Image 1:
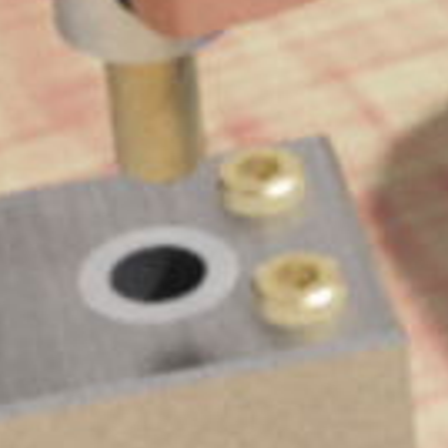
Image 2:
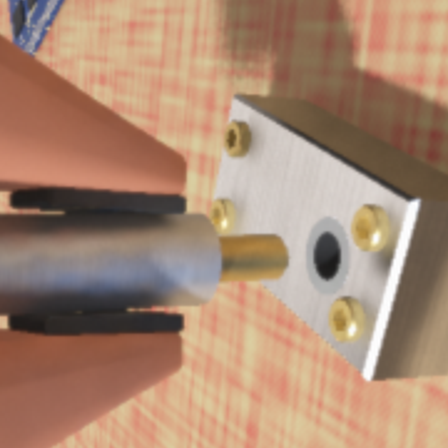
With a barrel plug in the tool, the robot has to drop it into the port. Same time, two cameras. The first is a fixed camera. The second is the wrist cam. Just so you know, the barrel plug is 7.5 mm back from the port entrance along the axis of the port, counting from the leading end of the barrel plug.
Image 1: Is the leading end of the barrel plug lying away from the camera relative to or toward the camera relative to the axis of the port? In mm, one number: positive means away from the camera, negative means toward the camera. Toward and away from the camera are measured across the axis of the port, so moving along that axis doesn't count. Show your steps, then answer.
Image 1: tip at (161,166), port at (158,274)
Image 2: tip at (280,256), port at (327,256)
Let g be the gap along the axis, d the offset away from image 1's camera, and s the offset to the right in image 1
s ≈ 1.1 mm
In image 1 it looks 6.4 mm out along the axis: 0.81 g + 0.59 d = 6.4
In image 2 it looks 0.1 mm across the axis (down is positive): -0.88 d + 0.48 s = 0.1
Solving: g = 7.5 mm, d = 0.5 mm
Answer: 0.5
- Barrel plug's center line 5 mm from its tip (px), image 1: (154,97)
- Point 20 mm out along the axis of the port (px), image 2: (183,256)
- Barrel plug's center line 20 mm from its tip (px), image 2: (126,260)
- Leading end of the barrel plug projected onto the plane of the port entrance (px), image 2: (332,256)
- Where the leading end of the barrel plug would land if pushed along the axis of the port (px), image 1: (174,267)
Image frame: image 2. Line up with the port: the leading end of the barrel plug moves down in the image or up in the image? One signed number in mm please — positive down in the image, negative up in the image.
-0.1
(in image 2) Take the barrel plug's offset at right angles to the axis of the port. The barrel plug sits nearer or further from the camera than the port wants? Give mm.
Nearer, 1.2 mm.
